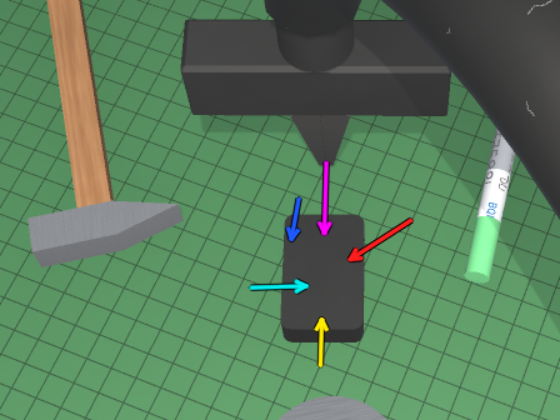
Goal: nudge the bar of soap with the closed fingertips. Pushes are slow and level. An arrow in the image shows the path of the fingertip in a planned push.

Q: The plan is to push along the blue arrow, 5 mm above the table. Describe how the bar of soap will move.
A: It slides, and turns counterclockwise by about 5° (seen from above).
